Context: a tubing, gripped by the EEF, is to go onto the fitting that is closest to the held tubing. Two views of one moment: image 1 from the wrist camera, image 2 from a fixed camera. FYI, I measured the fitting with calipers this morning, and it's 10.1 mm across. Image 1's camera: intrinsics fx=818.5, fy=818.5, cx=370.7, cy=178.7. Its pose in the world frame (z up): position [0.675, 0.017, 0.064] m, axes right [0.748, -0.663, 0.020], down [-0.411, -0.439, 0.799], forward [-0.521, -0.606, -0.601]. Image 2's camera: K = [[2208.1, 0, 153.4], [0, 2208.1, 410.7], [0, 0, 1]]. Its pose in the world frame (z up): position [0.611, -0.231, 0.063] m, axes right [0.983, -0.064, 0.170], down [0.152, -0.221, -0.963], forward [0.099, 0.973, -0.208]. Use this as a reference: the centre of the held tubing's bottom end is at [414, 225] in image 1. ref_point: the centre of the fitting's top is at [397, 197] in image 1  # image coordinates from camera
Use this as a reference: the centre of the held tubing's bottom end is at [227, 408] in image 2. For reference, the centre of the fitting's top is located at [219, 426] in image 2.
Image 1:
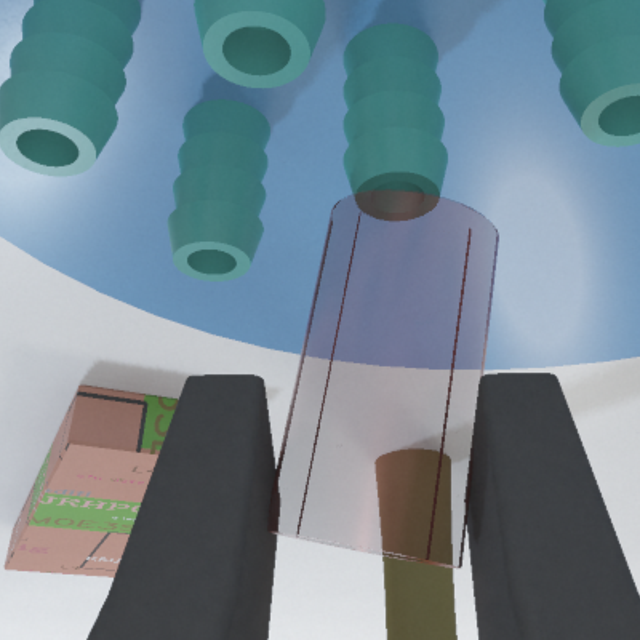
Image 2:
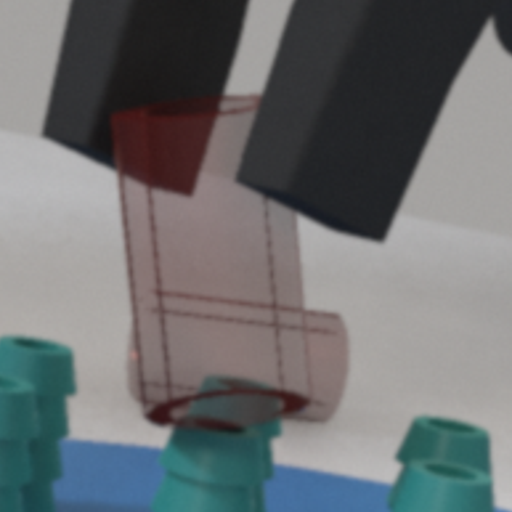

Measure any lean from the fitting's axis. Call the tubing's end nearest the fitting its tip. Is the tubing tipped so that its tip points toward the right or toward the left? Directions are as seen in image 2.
Its tip points toward the right.

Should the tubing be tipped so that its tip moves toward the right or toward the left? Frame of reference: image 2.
Its tip should move toward the left.

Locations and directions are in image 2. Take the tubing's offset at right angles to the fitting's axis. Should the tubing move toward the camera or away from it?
away

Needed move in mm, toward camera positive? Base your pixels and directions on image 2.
-2.1 mm

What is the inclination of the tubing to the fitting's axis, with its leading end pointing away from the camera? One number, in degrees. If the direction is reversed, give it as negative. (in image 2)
3

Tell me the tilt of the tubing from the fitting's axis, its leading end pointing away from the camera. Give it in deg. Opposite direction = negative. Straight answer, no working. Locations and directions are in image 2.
3

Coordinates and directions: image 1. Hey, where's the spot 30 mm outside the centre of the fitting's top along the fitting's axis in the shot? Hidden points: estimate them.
[414, 542]

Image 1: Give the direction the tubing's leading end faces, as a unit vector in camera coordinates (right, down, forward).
[0.17, -0.89, 0.43]

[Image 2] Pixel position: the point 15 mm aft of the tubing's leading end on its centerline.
[212, 248]

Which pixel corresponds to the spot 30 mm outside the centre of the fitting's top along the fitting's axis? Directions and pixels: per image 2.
[277, 106]

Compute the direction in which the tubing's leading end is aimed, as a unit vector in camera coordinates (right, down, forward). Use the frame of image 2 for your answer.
[0.10, 0.96, 0.24]

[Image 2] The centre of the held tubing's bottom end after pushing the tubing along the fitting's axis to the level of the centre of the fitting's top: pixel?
[223, 431]

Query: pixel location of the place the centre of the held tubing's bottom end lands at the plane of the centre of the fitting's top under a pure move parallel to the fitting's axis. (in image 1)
[413, 206]
